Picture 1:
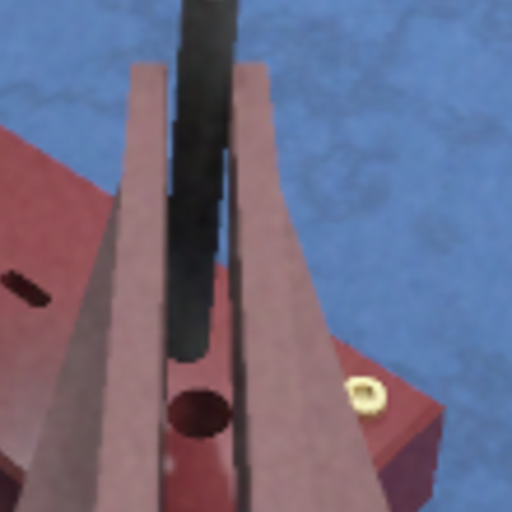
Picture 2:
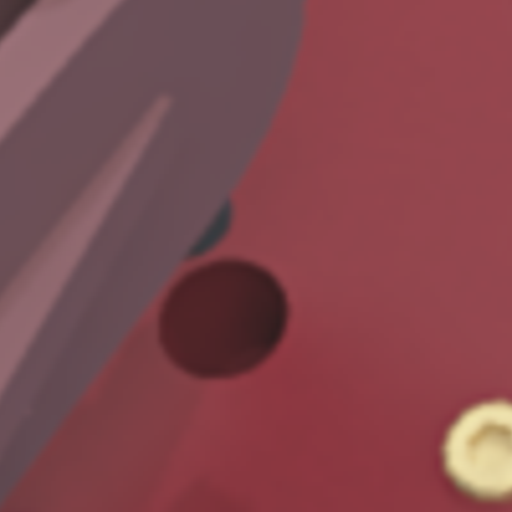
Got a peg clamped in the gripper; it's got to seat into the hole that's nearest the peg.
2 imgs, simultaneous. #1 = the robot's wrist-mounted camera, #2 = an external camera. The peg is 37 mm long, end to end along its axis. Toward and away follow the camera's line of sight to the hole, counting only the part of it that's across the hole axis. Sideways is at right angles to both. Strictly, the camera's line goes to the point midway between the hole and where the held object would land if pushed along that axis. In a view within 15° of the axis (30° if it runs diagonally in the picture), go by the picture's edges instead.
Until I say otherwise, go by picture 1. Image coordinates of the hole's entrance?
[199, 413]
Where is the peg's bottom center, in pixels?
[184, 345]
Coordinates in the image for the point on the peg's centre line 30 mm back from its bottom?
[206, 56]
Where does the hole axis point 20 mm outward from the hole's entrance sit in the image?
[200, 250]
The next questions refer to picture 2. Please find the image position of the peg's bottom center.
[183, 215]
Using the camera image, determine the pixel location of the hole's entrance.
[223, 318]
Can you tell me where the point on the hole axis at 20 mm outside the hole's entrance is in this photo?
[118, 136]
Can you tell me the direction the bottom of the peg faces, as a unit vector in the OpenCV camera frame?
[-0.06, 0.52, 0.85]
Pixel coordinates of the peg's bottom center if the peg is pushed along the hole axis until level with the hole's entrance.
[219, 279]
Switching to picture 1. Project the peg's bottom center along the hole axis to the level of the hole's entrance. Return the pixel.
[184, 401]
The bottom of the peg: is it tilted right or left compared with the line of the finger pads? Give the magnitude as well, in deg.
left, 3 degrees
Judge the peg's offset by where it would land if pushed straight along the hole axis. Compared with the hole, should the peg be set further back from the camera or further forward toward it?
Further forward
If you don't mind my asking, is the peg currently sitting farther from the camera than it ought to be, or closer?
farther
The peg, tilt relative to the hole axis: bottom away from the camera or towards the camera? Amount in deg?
towards, 4 degrees
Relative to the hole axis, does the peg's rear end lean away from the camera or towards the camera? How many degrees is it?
away, 4 degrees
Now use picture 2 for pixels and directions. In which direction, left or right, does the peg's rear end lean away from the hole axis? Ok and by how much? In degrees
Can't tell exactly from this view: probably between 2 degrees left and 26 degrees right. A closer look or another angle would help.
